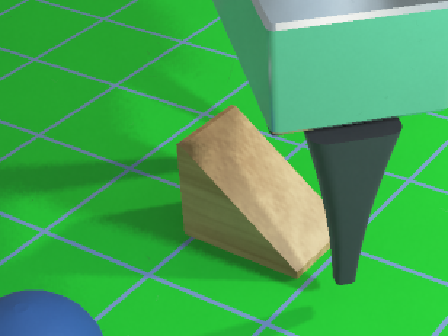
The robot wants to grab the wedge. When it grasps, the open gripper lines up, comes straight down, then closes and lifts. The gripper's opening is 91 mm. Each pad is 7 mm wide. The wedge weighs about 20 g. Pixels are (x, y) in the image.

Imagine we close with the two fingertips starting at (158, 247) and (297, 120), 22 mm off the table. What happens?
It's held firmly, and lifts cleanly.
